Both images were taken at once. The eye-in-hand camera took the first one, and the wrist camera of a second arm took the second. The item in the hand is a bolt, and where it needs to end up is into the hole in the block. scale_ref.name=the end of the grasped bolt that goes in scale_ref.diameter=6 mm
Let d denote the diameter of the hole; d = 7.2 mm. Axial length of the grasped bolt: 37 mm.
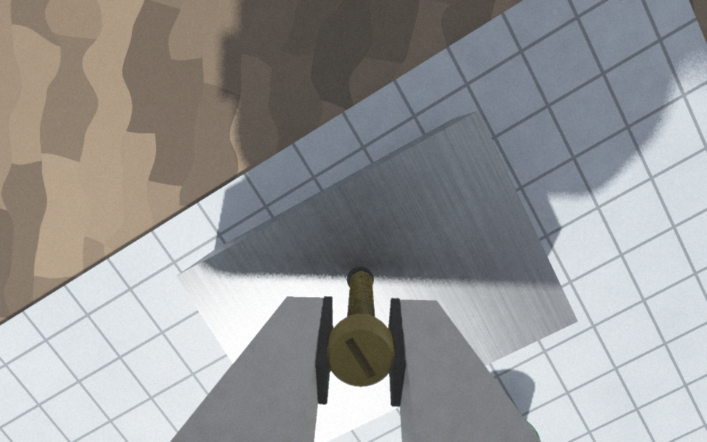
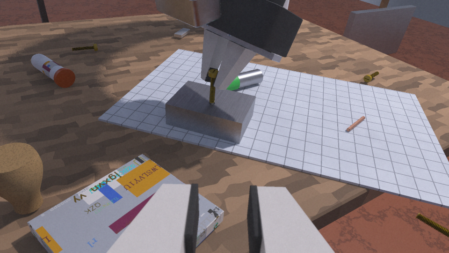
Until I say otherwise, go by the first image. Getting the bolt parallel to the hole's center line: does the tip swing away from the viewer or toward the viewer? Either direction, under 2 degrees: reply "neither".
neither
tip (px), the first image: [361, 281]
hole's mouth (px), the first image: [360, 280]
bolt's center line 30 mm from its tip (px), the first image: [360, 337]
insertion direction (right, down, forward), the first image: [0.01, -0.19, 0.98]
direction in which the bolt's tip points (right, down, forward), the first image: [0.01, -0.19, 0.98]
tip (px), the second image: [211, 101]
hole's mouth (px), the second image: [211, 103]
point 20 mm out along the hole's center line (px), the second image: [212, 87]
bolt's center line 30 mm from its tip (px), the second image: [213, 77]
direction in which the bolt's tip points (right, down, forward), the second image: [-0.08, 0.81, 0.58]
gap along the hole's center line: 1.4 mm
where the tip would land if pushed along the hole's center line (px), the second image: [211, 103]
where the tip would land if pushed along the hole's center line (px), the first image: [361, 280]
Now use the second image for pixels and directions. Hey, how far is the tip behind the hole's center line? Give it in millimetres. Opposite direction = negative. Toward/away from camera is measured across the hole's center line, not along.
0.2
